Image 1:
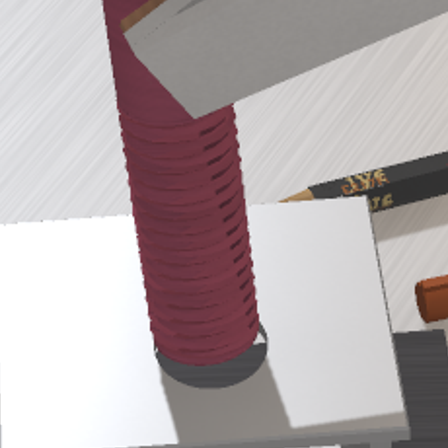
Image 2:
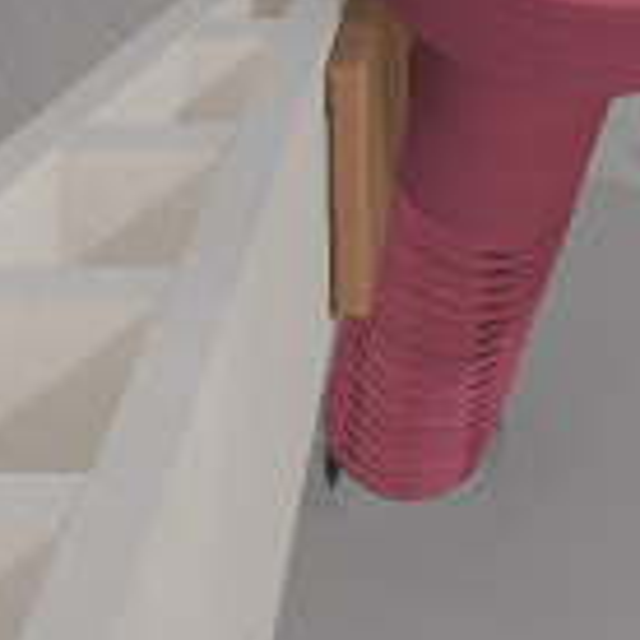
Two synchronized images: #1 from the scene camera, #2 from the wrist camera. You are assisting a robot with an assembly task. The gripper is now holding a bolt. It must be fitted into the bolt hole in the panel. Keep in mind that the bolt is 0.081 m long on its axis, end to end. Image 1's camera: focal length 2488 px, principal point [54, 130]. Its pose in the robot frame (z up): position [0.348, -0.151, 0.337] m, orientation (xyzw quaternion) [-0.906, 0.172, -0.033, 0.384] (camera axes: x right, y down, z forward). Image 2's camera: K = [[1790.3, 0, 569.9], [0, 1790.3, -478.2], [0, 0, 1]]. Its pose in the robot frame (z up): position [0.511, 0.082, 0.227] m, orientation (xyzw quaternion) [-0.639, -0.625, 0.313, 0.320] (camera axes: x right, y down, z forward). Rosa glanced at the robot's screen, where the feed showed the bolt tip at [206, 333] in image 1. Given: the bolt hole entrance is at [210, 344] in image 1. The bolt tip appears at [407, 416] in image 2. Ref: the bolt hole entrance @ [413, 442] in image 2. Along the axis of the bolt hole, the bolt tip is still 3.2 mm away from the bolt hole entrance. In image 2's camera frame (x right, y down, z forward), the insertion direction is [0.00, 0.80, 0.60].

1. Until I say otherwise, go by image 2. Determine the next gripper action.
Swing the bolt's upper end 11.5° left, pivoting on its leading end. Shift the bolt 0.9 mm to the near side. Then push it straight in.
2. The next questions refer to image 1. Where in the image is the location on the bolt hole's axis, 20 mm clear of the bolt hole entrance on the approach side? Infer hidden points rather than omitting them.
[206, 251]
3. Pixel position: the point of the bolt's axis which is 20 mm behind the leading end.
[191, 222]
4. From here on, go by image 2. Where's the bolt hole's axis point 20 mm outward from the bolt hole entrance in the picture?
[401, 327]
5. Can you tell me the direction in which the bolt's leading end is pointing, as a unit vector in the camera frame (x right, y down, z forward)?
[-0.20, 0.79, 0.58]
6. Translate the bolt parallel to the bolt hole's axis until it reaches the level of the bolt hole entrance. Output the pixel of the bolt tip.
[409, 433]
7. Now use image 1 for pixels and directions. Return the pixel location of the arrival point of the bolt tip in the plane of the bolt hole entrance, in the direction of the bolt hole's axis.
[206, 348]
